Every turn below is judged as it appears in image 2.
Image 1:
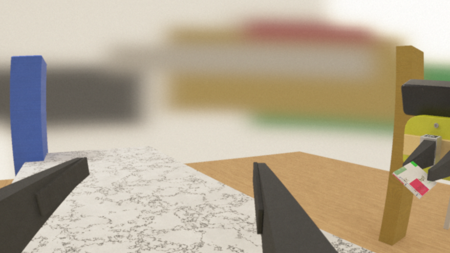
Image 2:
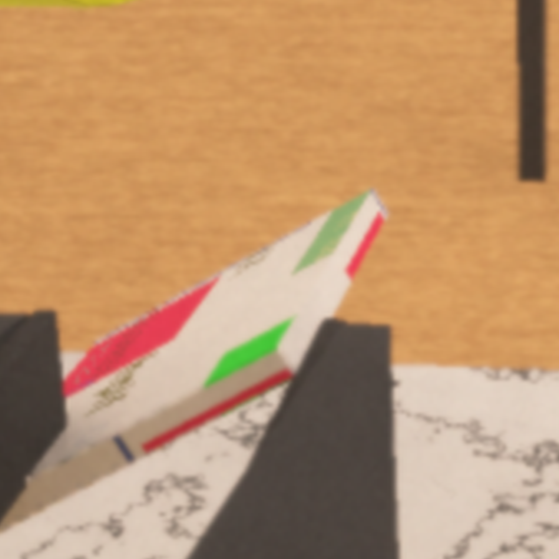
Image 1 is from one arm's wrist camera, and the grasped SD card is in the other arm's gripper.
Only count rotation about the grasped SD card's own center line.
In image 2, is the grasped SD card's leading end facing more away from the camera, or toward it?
Away

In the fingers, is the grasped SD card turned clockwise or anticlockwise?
Anticlockwise
